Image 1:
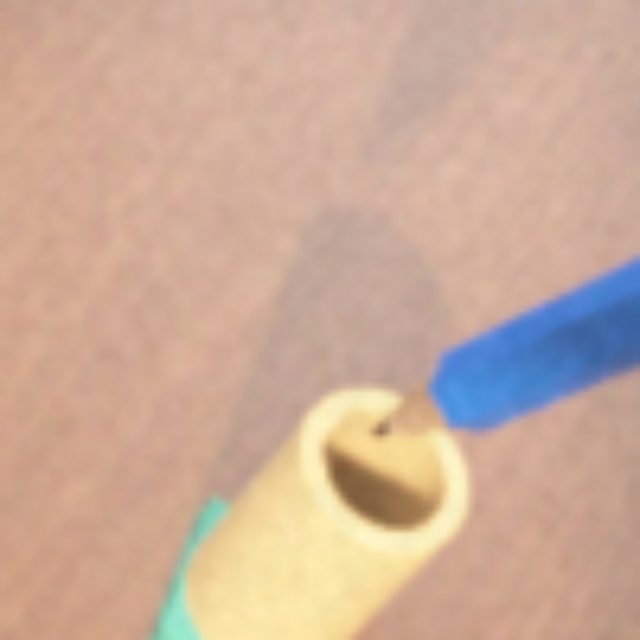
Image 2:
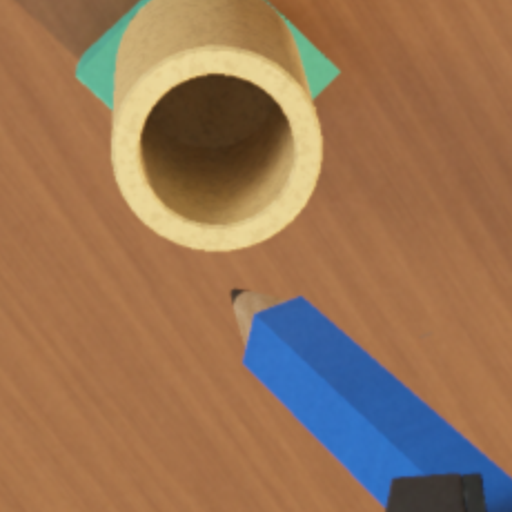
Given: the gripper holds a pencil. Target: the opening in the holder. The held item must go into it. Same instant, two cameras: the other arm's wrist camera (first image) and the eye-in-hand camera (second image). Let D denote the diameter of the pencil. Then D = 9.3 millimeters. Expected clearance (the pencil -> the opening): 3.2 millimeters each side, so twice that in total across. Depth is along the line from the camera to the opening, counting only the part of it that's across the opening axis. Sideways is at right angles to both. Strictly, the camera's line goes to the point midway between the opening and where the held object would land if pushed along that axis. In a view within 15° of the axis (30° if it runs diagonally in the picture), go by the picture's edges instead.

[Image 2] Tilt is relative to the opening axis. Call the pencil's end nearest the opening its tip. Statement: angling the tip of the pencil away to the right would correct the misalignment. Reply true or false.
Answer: true
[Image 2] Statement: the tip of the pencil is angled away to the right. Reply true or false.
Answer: false
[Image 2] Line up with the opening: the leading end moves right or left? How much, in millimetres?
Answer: 0.2 mm left
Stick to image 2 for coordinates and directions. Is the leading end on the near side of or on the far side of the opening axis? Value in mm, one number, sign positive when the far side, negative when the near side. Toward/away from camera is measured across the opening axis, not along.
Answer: 10.3
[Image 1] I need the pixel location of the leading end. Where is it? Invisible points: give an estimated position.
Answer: (375, 433)
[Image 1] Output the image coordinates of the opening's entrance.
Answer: (386, 469)
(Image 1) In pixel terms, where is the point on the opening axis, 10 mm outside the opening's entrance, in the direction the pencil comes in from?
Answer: (427, 425)
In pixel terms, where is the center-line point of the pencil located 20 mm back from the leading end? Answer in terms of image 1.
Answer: (486, 382)
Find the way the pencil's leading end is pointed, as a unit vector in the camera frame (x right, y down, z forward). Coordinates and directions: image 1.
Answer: [-0.48, 0.16, 0.86]
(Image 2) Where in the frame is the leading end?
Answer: (234, 292)
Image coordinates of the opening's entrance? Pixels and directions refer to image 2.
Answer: (217, 151)
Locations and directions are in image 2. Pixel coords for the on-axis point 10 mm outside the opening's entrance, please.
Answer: (220, 177)
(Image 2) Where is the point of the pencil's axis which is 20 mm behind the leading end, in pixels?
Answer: (302, 356)
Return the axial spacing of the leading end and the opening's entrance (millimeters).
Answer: 14.2
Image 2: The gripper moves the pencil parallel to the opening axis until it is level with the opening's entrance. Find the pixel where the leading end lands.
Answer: (229, 248)
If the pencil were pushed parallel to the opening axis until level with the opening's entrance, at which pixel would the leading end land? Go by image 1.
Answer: (318, 496)
